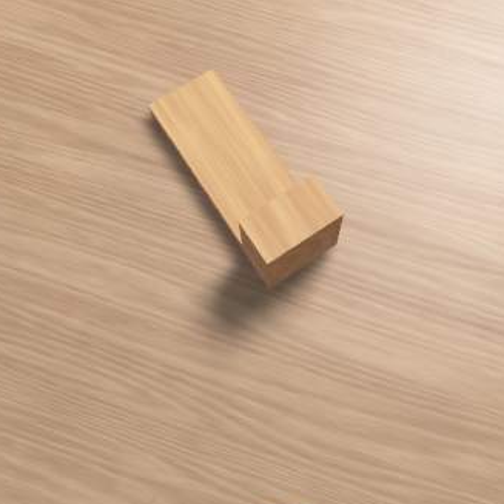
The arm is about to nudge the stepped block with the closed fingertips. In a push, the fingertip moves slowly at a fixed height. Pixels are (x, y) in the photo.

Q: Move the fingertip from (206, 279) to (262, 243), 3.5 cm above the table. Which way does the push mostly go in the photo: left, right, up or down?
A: right

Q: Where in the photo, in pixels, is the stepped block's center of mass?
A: (260, 195)

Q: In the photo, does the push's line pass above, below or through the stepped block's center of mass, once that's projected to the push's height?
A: Below it

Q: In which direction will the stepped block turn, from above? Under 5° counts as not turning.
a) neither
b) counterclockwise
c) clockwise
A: b
